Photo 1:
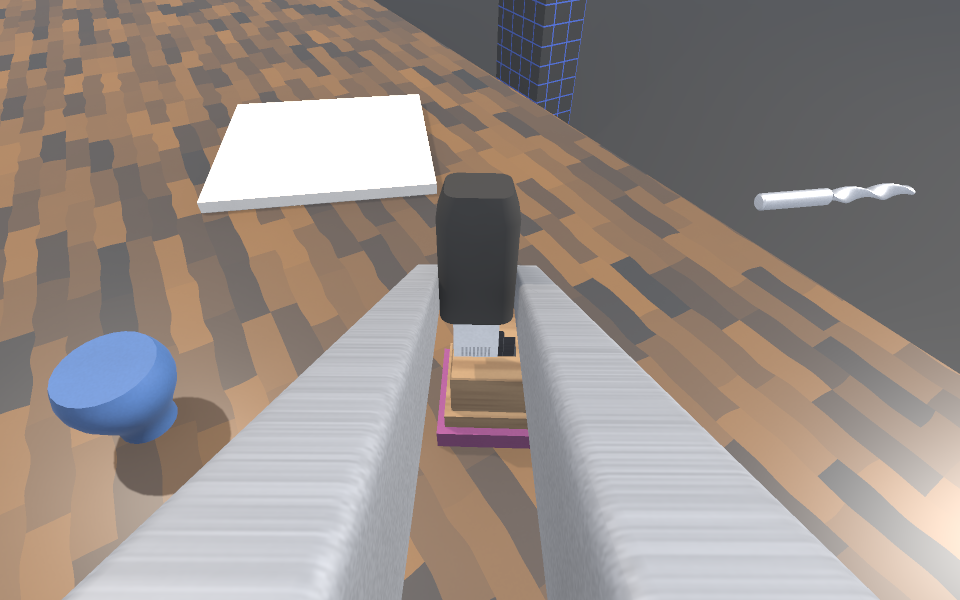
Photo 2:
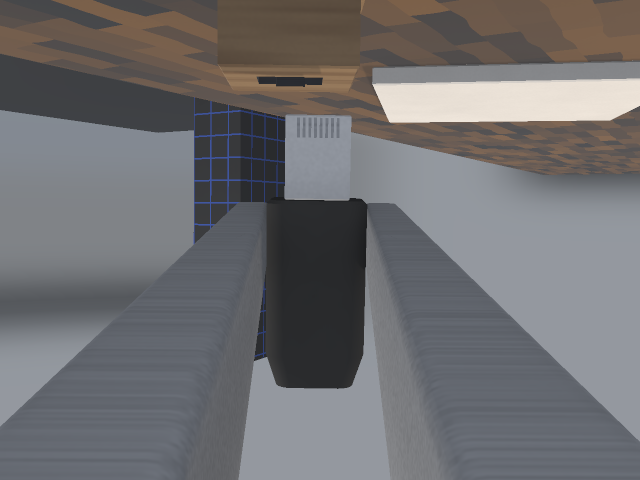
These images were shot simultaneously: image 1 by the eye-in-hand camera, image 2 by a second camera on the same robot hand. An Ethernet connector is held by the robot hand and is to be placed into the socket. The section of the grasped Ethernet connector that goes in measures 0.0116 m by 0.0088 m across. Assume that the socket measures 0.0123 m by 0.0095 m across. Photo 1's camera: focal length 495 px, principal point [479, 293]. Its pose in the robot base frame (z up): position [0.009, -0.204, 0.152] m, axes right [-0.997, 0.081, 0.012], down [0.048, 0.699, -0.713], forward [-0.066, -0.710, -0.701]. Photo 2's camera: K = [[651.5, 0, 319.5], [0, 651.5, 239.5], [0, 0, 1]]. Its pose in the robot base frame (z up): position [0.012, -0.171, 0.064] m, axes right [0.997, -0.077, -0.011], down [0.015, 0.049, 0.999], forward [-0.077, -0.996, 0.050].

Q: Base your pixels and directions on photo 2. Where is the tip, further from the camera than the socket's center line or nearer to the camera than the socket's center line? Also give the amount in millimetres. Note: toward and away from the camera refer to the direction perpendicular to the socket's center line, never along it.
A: 7.2 mm nearer
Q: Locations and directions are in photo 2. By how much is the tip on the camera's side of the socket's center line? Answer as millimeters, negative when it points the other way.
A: 7.2
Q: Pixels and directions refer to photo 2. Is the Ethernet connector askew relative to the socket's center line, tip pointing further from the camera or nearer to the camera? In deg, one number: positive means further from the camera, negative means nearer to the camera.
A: -4
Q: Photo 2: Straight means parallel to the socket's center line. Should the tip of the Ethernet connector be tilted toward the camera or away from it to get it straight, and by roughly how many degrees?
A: Away from the camera, 4°
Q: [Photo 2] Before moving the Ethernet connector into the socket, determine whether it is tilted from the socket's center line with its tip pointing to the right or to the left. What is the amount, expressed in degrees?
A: 0°
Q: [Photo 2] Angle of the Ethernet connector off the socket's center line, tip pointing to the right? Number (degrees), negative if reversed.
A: 0
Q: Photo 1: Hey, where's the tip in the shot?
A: [475, 348]
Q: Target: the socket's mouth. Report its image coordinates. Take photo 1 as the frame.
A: [494, 346]
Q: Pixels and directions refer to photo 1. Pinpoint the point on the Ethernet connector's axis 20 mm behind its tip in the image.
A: [476, 292]
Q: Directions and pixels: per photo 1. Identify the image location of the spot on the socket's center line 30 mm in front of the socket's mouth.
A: [498, 269]
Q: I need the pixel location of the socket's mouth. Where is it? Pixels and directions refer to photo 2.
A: [290, 80]
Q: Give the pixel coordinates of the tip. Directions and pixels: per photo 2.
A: [318, 116]
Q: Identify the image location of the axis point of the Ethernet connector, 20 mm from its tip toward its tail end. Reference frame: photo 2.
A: [316, 226]
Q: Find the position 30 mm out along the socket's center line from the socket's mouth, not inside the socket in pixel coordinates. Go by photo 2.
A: [288, 237]
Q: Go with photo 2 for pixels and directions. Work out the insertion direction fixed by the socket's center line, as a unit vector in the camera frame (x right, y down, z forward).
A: [0.01, -1.00, -0.05]
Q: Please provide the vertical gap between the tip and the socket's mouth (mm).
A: 7.6
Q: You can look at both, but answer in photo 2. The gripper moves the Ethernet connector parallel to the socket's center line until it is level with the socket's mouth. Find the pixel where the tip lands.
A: [318, 73]
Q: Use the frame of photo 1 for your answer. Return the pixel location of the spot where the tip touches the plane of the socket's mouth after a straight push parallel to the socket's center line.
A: [475, 365]
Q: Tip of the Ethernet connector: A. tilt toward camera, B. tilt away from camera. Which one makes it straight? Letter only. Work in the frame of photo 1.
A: B
